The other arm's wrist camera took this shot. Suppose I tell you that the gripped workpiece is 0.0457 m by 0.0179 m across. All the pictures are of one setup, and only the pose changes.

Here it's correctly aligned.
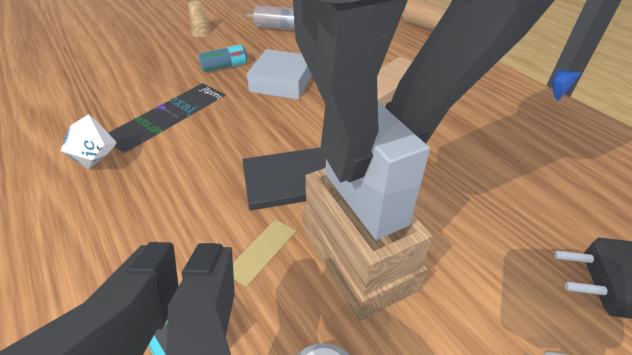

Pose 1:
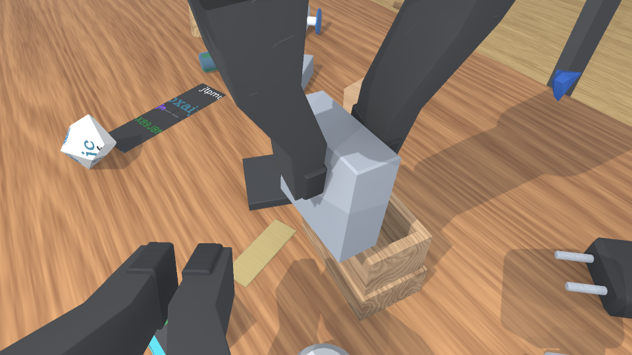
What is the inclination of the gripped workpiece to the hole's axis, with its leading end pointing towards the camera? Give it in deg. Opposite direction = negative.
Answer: 3
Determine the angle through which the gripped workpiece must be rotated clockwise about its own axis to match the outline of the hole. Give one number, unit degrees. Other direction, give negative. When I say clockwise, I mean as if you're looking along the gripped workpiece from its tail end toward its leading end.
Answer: 5
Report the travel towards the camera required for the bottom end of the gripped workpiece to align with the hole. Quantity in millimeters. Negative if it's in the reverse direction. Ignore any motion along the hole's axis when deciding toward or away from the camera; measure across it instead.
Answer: -20.7
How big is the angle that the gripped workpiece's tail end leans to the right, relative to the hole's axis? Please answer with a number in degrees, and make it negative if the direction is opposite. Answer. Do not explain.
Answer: 4
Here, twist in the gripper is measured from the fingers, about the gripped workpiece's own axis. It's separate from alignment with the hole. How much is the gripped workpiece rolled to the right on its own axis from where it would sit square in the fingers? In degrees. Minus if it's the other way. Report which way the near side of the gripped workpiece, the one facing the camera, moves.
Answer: 5
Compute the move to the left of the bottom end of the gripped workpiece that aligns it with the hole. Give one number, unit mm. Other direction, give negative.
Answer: -17.0
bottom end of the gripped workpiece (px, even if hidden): x=325, y=216
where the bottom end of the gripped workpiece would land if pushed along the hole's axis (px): x=324, y=233

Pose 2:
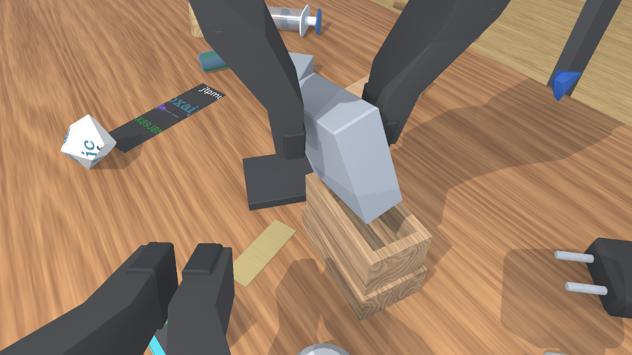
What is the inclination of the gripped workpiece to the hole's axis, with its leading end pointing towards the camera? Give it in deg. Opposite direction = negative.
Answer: 0
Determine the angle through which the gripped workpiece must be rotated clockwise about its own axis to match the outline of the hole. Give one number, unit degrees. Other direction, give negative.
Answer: 2
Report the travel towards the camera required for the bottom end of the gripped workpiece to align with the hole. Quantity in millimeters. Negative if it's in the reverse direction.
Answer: -4.7
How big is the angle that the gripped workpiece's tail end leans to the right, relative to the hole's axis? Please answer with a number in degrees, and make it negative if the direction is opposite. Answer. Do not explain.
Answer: -19
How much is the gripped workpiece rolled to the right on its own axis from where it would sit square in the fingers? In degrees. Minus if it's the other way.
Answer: 18
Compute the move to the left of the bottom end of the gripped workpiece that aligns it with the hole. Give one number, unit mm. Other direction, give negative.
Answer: -5.3
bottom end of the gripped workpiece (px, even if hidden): x=354, y=186
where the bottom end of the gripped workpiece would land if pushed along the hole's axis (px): x=352, y=208
